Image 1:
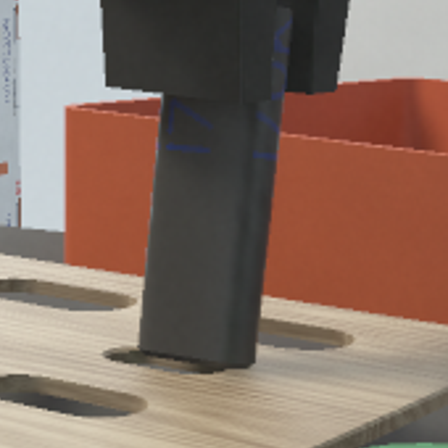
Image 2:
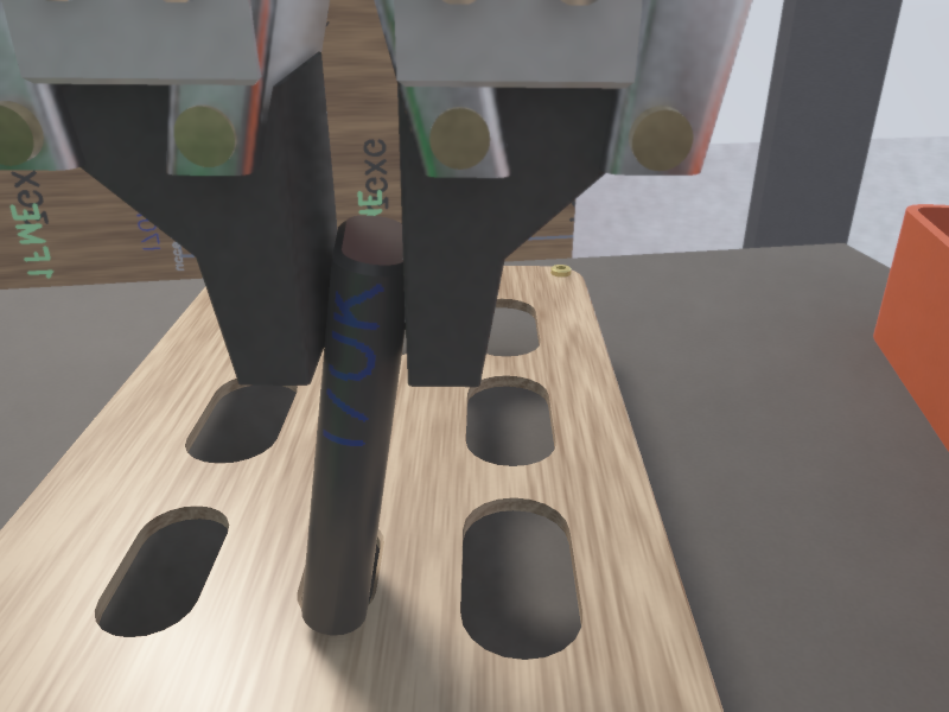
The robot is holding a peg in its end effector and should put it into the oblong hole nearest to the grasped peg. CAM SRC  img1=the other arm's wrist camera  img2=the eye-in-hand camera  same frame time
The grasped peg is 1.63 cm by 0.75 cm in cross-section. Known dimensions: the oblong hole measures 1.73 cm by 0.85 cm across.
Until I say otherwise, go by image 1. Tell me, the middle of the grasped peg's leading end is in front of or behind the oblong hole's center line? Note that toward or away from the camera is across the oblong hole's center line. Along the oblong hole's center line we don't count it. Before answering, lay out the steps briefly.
Image 1: bottom at (195, 360), oblong hole at (165, 359)
Image 2: bottom at (336, 589), oblong hole at (342, 566)
Let g be the gap along the axis, d the offset away from image 1's camera, and s the offset to the right in image 1
s ≈ 3.9 mm
In image 1 it looks 0.0 mm out along the axis: 0.97 g + 0.24 d = 0.0
In image 2 it looks -1.0 mm across the axis (right is positive): 0.93 d + 0.38 s = -1.0
Solving: g = 0.7 mm, d = -2.7 mm
Final answer: in front

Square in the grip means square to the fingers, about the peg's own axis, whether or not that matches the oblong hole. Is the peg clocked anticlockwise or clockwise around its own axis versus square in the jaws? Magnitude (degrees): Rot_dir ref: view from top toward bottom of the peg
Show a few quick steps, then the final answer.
Across its bottom, its midline runs from (146, 353) to (245, 368)
Square in the fingers, that would run from (149, 352) to (242, 369)
So it's rolled about 6° anticlockwise
Final answer: anticlockwise, 6°

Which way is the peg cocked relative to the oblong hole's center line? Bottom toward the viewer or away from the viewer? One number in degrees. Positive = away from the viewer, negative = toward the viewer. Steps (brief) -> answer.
If it were straight, the peg would be seen about 76° from end-on
It's seen about 84° from end-on
Its top leans 84 - 76 = 8° away from the viewer, so its bottom points toward the viewer
Final answer: -8

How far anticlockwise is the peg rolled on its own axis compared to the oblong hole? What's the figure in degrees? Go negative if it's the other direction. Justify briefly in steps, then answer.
Across its bottom, its midline runs from (146, 353) to (245, 368)
Matched to the oblong hole, that would run from (149, 352) to (242, 369)
So it's rolled about 6° anticlockwise
Final answer: +6

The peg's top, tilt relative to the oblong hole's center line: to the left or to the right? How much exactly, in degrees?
right, 4°
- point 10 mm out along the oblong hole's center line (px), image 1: (166, 284)
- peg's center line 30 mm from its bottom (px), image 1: (219, 122)
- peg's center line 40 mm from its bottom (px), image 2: (370, 284)
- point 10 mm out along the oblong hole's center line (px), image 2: (336, 502)
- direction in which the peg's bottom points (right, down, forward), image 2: [-0.16, 0.89, 0.43]
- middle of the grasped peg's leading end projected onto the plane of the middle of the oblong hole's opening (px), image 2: (336, 592)
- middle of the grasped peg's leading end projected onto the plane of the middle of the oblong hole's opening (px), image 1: (195, 365)
